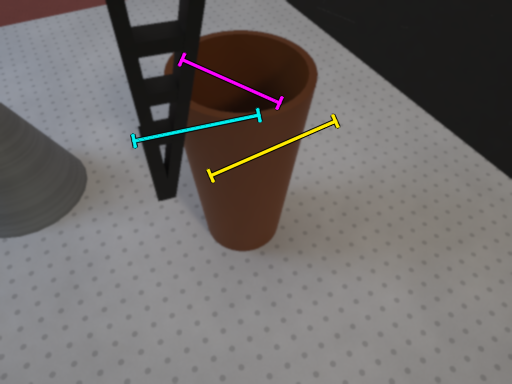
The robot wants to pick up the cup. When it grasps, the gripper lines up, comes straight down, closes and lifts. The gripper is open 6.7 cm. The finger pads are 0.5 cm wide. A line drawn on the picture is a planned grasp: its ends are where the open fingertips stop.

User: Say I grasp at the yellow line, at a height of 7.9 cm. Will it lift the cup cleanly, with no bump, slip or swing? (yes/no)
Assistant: no
